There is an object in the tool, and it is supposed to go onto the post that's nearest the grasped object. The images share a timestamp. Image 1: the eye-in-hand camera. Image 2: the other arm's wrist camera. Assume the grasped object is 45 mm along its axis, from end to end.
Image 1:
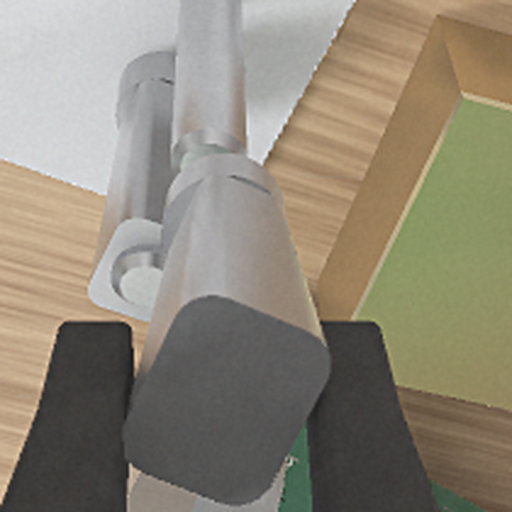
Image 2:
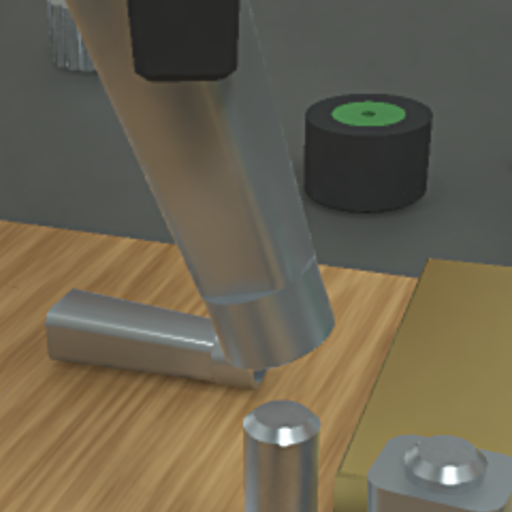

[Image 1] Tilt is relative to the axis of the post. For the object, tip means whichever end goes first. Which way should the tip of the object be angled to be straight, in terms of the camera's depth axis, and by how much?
Toward the camera, 18°
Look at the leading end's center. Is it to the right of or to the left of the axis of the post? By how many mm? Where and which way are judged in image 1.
1.8 mm right
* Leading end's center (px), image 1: (225,210)
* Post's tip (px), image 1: (209,167)
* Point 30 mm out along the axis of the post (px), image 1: (207,348)
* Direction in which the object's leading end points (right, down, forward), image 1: [0.01, -0.35, 0.94]
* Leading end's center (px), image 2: (279,338)
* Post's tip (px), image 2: (282,414)
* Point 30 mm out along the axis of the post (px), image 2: (286,155)
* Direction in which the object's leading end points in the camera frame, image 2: [0.35, 0.76, 0.56]
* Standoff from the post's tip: 8.7 mm
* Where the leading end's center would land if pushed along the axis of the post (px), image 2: (278,406)
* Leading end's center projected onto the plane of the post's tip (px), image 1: (224,164)
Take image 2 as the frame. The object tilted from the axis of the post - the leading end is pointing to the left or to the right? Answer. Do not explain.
Right
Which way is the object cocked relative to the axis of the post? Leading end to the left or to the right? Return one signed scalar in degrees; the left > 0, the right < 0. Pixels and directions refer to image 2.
-18
